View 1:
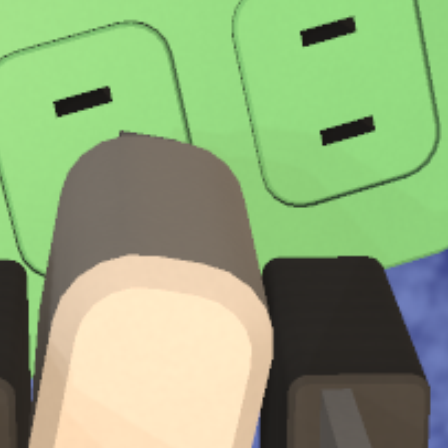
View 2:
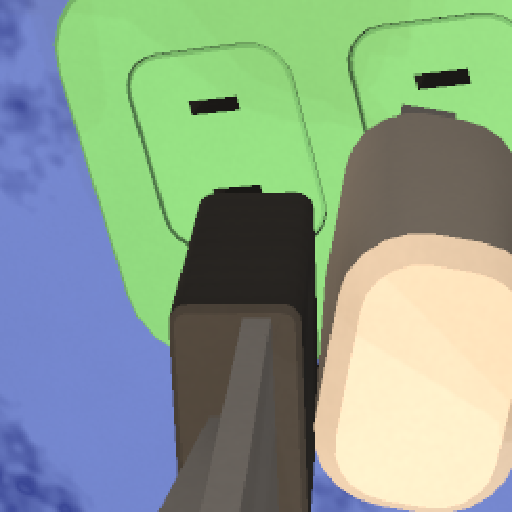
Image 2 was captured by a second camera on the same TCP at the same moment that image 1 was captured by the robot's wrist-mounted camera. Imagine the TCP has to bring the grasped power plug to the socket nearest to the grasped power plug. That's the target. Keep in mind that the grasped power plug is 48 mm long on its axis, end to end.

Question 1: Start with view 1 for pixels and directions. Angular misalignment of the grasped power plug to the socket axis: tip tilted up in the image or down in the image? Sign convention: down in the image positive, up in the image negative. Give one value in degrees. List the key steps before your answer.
Tip at (136, 193)
30 mm back along its center line: (143, 318)
If it were straight, that would be at (216, 294)
The difference has a component of 22.2 px down in the image
At about 10.22 px/mm, that's 22.2 / 10.22 = 2.2 mm
Its tail end leans asin(2.2 / 30) = 4° that way, so its tip points up in the image
Answer: -4
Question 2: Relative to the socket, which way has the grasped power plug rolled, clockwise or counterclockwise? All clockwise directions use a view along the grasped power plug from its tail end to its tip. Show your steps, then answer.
Across its tip, its midline runs from (108, 188) to (164, 198)
Matched to the socket, that would run from (108, 199) to (164, 187)
So it's rolled about 23° clockwise
Answer: Clockwise
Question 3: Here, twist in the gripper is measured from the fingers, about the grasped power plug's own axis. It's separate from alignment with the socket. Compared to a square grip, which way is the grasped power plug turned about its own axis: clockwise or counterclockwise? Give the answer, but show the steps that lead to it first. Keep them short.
Across its tip, its midline runs from (108, 188) to (164, 198)
Square in the fingers, that would run from (107, 193) to (165, 193)
So it's rolled about 11° clockwise
Answer: Clockwise
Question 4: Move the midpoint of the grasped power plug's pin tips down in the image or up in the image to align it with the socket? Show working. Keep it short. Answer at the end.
Tip at (136, 193), socket at (95, 152)
Gap along the axis ≈ 12.7 mm
Pushed straight in, it lands at (110, 160)
Its miss has a component of 8.9 px down in the image
Scale that way ≈ 8.2 px/mm
Offset = 8.9 / 8.2 = 1.1 mm
Answer: Up
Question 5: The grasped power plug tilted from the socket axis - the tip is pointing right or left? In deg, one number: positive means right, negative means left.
13
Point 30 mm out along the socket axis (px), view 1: (161, 237)
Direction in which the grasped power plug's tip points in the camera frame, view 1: [0.03, -0.28, 0.96]
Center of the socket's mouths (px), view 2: (453, 126)
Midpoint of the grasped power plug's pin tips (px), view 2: (417, 163)
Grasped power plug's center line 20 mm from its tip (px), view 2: (421, 241)
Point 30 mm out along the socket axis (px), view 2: (401, 248)
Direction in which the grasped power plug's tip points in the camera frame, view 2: [0.03, -0.28, 0.96]
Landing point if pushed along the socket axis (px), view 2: (438, 116)
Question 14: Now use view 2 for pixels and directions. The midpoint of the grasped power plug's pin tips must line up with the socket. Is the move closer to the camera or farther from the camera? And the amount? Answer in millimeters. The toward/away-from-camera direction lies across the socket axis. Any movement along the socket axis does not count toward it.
0.4 mm farther
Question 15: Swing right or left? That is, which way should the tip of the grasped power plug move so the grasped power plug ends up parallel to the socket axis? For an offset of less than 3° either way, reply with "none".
Right
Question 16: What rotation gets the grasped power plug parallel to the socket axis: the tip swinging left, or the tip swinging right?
Right
